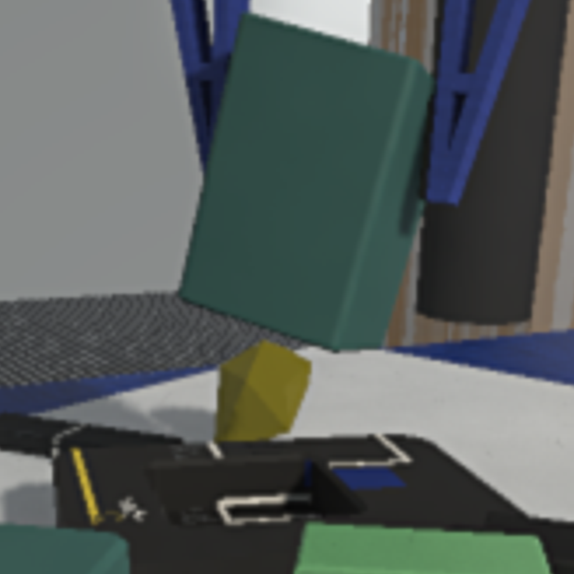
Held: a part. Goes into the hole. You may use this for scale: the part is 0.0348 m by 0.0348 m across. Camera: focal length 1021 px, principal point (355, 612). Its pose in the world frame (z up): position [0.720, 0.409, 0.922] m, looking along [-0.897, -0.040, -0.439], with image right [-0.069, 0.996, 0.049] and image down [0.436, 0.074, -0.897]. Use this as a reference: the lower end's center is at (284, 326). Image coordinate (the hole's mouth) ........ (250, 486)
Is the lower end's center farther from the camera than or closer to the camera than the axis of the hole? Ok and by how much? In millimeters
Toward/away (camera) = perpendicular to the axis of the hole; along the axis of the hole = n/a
Farther, 15.8 mm
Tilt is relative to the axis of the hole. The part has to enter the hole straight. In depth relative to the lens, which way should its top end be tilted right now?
Toward the lens
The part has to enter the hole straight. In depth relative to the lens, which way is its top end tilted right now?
Away from the lens
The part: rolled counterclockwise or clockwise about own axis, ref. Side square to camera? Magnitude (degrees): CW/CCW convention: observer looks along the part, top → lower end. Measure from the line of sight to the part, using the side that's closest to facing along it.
Clockwise, 19.4°
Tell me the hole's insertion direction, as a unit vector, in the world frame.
[0.00, 0.00, -1.00]
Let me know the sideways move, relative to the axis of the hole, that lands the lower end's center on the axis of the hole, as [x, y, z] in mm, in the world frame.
[16.5, -4.3, 0.0]
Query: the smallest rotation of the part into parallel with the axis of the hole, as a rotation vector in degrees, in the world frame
[13, 6, 0]
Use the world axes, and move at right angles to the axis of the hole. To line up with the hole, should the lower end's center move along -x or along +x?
+x
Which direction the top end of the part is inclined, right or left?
It is inclined to the right.
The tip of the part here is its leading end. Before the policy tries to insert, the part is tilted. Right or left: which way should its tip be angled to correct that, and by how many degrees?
Right, 14.0 degrees
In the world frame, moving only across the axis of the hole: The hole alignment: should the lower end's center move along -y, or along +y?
-y
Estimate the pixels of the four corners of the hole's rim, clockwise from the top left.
(145, 462), (312, 454), (366, 511), (174, 525)
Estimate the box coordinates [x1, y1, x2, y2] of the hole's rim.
[145, 454, 366, 525]
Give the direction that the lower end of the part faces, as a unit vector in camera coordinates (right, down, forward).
[-0.28, 0.90, 0.34]
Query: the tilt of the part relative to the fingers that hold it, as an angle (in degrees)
11.6°
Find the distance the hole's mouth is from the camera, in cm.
21.3 cm
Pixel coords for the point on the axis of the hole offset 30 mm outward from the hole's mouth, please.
(251, 338)
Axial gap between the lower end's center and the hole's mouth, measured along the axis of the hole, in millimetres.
29.6 mm
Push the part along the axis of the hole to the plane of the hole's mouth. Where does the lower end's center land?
(282, 463)
